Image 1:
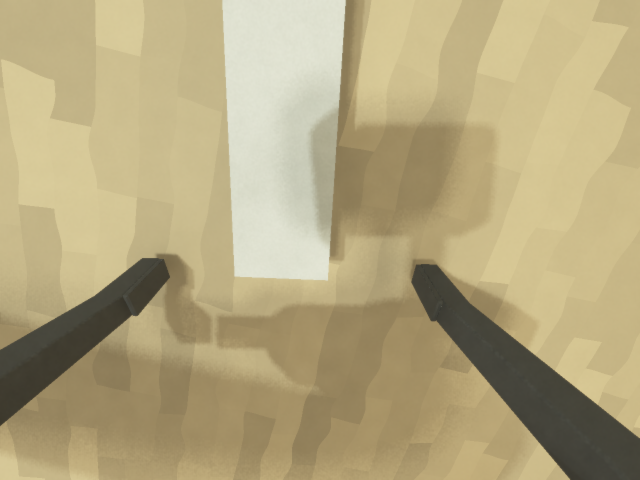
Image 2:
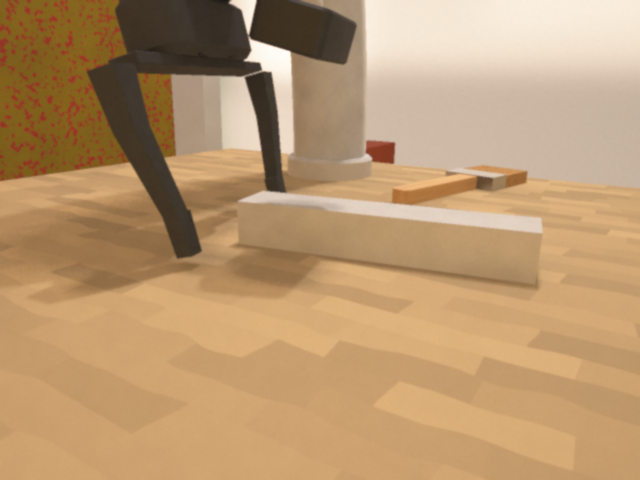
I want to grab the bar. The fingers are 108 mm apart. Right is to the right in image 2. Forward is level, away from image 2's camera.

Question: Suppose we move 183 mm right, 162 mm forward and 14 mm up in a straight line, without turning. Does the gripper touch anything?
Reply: Yes
